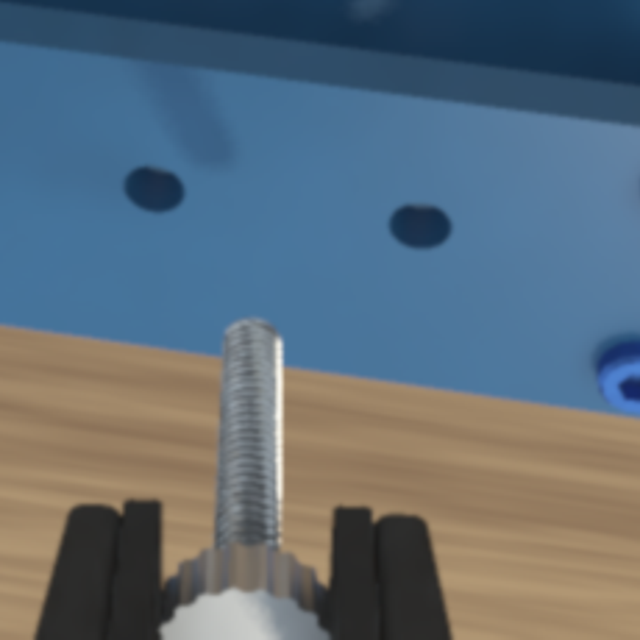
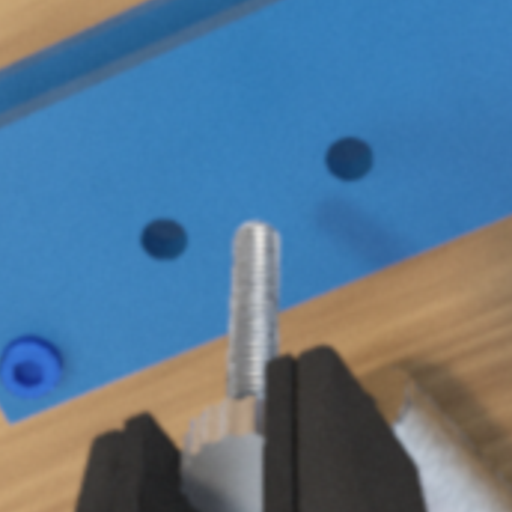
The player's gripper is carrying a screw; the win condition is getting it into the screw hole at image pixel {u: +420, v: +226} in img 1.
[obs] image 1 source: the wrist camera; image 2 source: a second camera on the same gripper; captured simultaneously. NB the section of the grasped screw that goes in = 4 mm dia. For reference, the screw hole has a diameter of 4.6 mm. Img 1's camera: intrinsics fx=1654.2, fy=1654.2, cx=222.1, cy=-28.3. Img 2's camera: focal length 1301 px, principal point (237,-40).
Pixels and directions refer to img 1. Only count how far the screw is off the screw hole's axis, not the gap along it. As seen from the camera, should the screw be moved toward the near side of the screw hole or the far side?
near
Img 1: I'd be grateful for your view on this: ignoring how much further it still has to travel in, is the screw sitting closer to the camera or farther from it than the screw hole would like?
farther
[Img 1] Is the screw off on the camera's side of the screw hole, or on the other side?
the other side
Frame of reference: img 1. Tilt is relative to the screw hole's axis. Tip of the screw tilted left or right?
Left
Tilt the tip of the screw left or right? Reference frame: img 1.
Right
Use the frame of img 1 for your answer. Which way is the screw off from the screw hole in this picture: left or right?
left
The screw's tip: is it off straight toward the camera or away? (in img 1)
Away, by 9°.
